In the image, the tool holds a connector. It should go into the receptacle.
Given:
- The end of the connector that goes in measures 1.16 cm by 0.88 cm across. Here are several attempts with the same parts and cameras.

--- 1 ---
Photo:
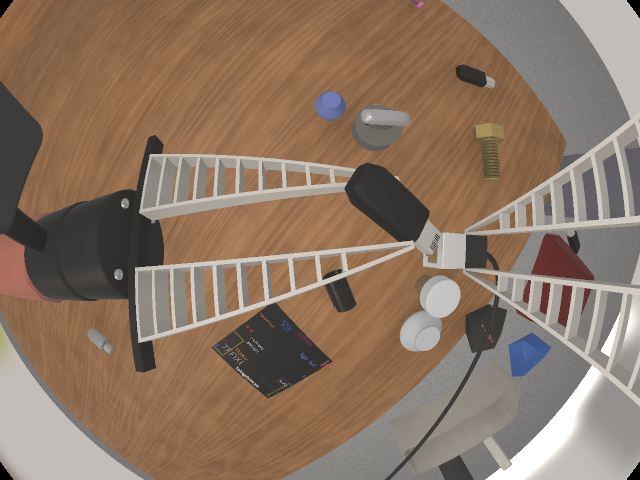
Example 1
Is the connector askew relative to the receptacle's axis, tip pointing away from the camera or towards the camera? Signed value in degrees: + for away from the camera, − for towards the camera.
+10
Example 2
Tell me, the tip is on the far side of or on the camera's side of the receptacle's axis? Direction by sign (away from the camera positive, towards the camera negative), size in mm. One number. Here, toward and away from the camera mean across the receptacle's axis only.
-3.9
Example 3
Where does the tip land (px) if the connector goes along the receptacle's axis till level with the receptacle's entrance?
(437, 244)
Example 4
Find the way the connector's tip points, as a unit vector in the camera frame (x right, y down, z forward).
[0.79, 0.53, 0.32]

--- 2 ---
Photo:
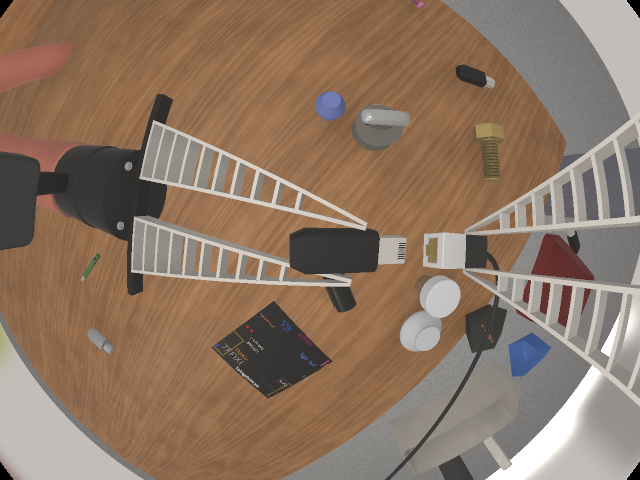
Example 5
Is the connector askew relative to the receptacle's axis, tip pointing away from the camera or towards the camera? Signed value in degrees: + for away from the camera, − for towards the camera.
-2
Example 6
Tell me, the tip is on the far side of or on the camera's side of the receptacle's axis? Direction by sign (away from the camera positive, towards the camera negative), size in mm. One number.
-1.4
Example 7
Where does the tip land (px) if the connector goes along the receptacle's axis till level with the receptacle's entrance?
(434, 250)
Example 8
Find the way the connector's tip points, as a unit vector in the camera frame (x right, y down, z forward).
[0.98, 0.00, 0.18]
